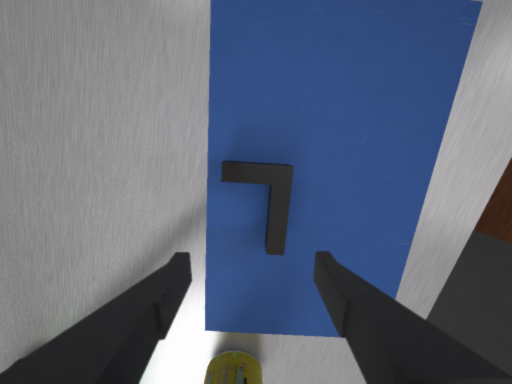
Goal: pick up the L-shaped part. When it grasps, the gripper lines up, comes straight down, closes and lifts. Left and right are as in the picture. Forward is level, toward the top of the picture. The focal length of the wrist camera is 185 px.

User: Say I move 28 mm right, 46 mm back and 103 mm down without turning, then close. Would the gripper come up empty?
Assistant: No
